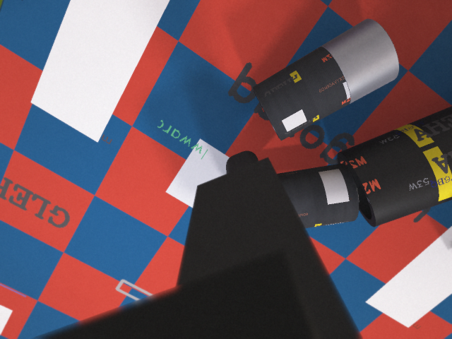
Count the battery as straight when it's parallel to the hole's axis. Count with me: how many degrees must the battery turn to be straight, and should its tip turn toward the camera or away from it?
11 degrees, toward the camera.

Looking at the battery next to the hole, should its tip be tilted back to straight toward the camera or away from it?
Its tip should be tilted back toward the camera.

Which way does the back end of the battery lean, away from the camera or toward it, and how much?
Toward the camera, 11 degrees.

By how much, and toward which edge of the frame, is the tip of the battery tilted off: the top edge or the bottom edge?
12° toward the bottom edge

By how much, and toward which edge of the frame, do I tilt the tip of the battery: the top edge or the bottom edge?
12° toward the top edge
